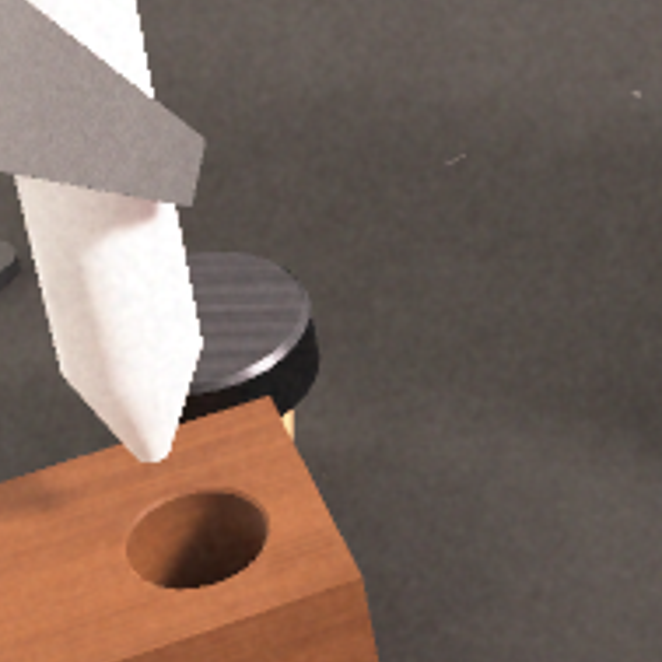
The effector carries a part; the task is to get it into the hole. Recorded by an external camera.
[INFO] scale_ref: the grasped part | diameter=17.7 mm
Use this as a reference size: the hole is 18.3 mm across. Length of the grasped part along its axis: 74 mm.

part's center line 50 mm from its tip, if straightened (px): (69, 128)
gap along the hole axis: 10.6 mm
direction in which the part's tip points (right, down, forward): [0.08, 0.81, 0.58]
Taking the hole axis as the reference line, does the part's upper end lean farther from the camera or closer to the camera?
farther
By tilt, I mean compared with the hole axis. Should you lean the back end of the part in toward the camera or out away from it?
toward
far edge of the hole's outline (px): (184, 492)
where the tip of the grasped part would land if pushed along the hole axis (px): (167, 512)
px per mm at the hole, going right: 7.8
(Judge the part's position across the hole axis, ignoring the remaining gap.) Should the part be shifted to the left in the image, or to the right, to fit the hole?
It should be shifted to the right.
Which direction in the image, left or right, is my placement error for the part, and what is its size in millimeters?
Left, 2.8 mm
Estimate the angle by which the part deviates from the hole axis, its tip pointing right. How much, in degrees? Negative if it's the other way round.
-1.7
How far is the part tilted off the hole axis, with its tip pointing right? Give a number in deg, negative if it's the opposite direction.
-1.7
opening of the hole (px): (196, 536)
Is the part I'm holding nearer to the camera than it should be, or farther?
It's farther than it should be.
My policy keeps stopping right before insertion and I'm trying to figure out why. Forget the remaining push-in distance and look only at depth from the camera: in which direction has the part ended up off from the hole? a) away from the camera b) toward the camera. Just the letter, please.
a
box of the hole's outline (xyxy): [126, 489, 266, 586]
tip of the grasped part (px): (152, 452)
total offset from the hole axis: 6.6 mm
